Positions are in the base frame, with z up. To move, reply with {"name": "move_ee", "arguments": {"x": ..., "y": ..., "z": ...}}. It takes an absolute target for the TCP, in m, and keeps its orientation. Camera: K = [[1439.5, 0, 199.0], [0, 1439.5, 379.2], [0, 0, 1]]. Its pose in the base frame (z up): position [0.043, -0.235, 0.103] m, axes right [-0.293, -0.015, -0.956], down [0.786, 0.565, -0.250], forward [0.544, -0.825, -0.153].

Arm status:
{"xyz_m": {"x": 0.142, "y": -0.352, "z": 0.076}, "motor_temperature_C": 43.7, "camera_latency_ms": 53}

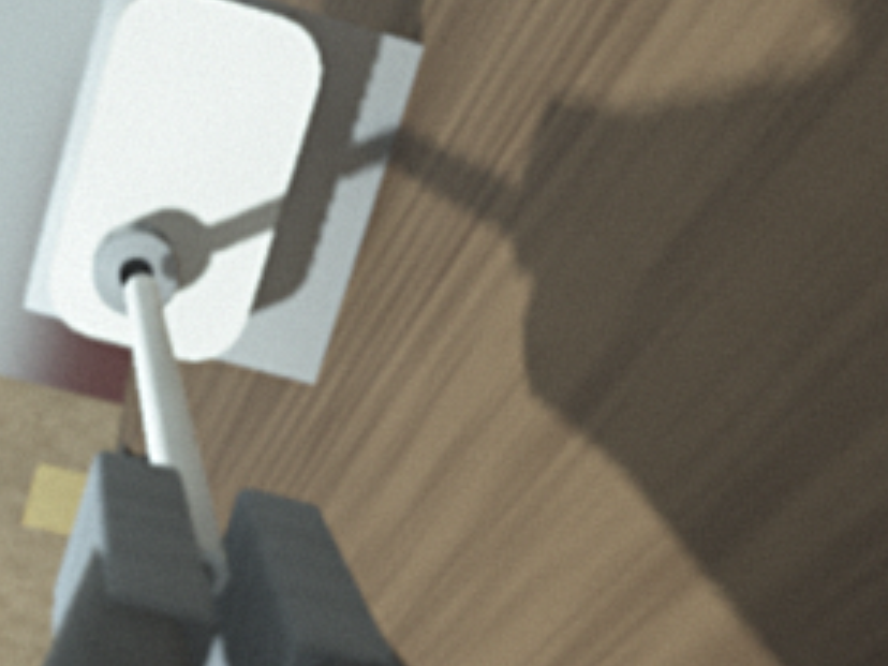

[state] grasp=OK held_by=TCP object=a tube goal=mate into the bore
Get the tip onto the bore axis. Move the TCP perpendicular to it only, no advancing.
{"name": "move_ee", "arguments": {"x": 0.141, "y": -0.352, "z": 0.077}}
